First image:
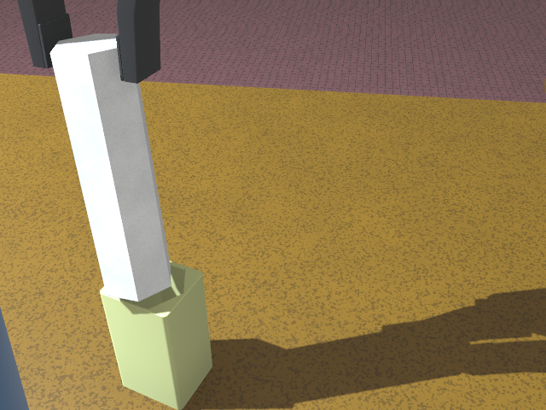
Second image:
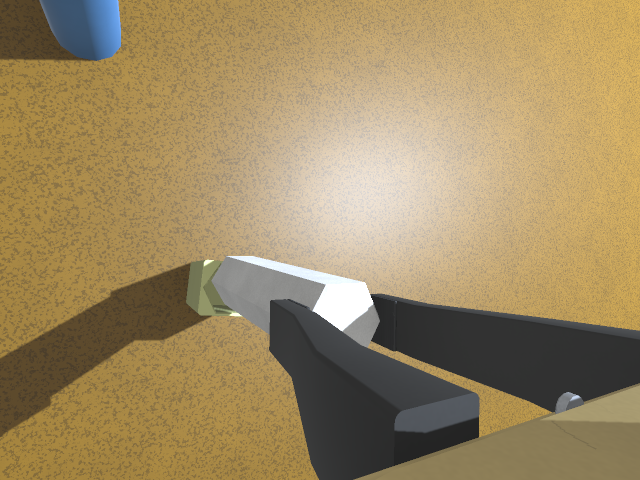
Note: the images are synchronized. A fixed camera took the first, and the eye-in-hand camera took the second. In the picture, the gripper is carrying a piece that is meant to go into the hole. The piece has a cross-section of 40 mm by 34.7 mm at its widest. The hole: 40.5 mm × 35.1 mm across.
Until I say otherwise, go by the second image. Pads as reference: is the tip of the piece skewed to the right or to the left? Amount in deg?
Left, 6°
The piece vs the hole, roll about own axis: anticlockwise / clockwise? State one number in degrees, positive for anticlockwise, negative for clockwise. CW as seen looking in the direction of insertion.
+6
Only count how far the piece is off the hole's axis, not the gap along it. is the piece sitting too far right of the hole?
yes
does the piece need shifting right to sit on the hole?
no
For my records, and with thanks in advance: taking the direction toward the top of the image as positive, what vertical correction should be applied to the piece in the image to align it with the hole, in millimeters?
-7.3 mm
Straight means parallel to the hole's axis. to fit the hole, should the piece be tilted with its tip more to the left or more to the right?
right
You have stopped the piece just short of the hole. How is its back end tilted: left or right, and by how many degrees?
Right, 6°
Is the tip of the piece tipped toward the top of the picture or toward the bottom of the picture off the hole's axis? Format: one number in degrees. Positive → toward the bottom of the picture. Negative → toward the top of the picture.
-7
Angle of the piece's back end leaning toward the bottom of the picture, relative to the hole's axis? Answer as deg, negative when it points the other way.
+7
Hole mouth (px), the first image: [152, 281]
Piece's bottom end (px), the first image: [139, 282]
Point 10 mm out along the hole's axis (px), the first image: [149, 268]
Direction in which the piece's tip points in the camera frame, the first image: [0.06, 0.88, 0.46]
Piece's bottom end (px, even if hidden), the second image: [238, 279]
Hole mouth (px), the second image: [232, 288]
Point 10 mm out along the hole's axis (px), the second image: [235, 289]
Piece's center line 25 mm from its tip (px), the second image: [250, 284]
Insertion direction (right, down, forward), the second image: [-0.45, 0.07, 0.89]
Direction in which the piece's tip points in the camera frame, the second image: [-0.53, -0.05, 0.84]
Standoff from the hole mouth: 5.3 mm
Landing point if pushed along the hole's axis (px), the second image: [236, 279]
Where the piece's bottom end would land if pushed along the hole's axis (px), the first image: [141, 289]
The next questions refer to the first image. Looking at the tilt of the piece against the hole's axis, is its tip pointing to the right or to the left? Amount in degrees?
0°
